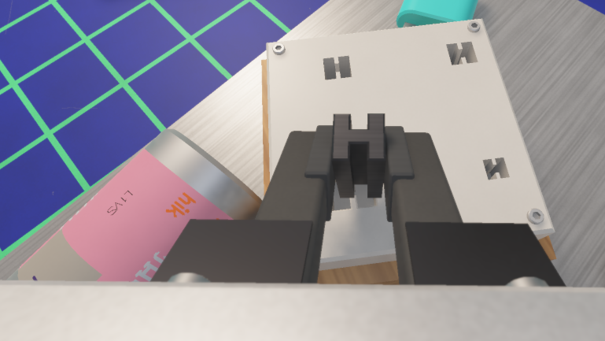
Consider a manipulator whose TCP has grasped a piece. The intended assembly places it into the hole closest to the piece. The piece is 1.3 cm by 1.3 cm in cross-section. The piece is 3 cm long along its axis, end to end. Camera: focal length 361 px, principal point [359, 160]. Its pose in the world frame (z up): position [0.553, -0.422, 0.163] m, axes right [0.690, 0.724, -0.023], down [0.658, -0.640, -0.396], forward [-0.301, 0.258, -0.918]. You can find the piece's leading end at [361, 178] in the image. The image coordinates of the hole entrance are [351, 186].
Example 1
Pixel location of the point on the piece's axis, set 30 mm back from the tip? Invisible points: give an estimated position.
[358, 136]

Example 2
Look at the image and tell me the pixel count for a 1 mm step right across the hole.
3.0

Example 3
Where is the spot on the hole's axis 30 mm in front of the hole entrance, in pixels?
[346, 148]

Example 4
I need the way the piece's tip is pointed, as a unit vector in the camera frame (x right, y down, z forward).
[0.02, 0.40, 0.92]

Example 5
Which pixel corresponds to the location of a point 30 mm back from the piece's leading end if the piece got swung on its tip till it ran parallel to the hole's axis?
[358, 136]

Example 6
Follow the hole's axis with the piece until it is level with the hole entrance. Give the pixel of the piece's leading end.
[361, 185]

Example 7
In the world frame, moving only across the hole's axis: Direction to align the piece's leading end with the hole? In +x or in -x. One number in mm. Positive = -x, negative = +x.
2.0

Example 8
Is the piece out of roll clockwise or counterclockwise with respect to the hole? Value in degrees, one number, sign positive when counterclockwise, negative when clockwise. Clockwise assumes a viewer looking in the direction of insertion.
-8

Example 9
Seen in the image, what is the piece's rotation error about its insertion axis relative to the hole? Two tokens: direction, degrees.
clockwise 8

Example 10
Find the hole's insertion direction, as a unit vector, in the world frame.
[0.00, 0.00, -1.00]

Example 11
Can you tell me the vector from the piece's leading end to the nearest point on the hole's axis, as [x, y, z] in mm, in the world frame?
[-2.0, -2.6, 0.0]

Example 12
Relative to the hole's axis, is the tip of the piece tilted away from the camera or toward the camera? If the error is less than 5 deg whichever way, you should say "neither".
neither

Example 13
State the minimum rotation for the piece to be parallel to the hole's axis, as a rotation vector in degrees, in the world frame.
[0, 0, 0]
